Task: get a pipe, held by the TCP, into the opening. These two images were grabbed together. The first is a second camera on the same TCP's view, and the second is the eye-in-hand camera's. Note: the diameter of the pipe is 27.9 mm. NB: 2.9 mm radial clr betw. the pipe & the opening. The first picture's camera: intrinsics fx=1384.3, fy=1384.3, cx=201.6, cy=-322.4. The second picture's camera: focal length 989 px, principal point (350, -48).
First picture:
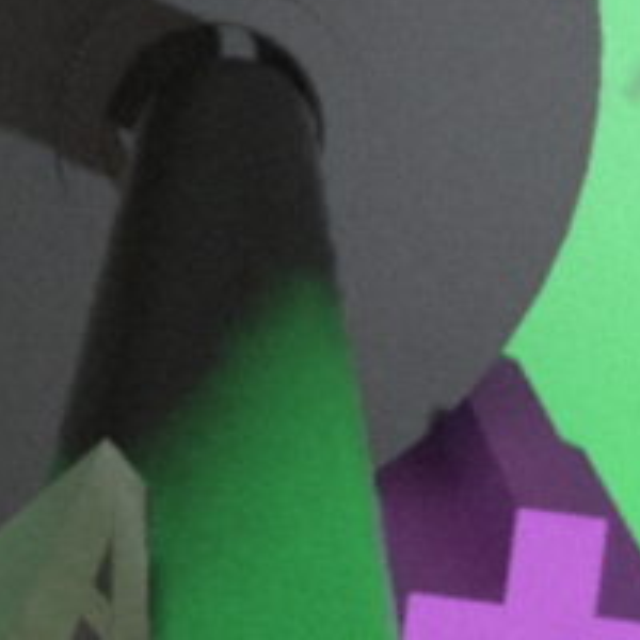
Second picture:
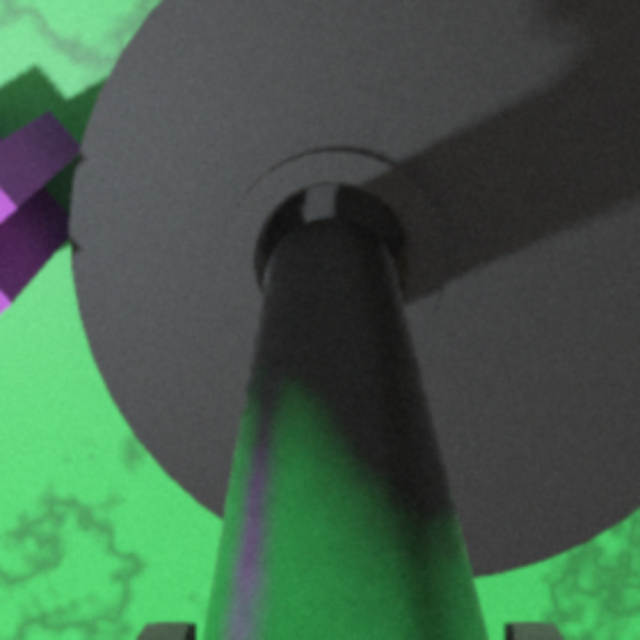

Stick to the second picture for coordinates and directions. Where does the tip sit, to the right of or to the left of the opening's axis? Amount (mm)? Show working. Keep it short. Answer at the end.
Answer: Tip at (330, 283), opening at (334, 261)
Gap along the axis ≈ 8.9 mm
Pushed straight in, it lands at (331, 268)
Its miss has a component of 2.6 px to the left
Scale that way ≈ 4.54 px/mm
Offset = 2.6 / 4.54 = 0.6 mm
Answer: 0.6 mm left

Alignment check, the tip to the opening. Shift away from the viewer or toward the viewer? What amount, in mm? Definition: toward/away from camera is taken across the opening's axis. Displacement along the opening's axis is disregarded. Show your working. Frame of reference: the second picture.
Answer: The second picture: tip at (330, 283), opening at (334, 261)
The first picture: tip at (226, 147), opening at (212, 133)
Let g be the gap along the axis, d the offset away from the second picture's camera, and s the offset to the right in the second picture
s ≈ -0.6 mm
In the second picture it looks 4.5 mm out along the axis: 0.34 g + 0.94 d = 4.5
In the first picture it looks 2.3 mm out along the axis: 0.29 g - 0.48 d - 0.83 s = 2.3
Solving: g = 8.8 mm, d = 1.6 mm
Answer: 1.6 mm toward

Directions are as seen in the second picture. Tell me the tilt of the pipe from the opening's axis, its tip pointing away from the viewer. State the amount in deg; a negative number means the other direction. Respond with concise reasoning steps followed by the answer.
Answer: If it were straight, the pipe would be seen about 21° from end-on
It's seen about 18° from end-on
Its rear end leans 21 - 18 = 3° toward the viewer, so its tip points away from the viewer
Answer: 3

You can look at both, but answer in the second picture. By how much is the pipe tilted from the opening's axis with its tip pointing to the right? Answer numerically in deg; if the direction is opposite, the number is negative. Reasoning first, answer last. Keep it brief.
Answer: Tip at (330, 283)
50 mm back along its center line: (334, 382)
If it were straight, that would be at (324, 399)
The difference has a component of 9.1 px to the right
At about 6.23 px/mm, that's 9.1 / 6.23 = 1.5 mm
Its rear end leans asin(1.5 / 50) = 2° that way, so its tip points to the left
Answer: -2
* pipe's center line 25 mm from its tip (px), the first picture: (223, 208)
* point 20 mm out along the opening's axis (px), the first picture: (218, 176)
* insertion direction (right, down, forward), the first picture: [-0.03, 0.03, 1.00]
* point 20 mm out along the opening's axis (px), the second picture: (332, 296)
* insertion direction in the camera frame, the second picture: [0.00, -0.04, 1.00]
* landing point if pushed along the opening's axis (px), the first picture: (223, 130)

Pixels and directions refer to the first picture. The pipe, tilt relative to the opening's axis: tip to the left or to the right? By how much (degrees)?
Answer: 4° right

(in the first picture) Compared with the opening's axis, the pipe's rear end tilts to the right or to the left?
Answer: left
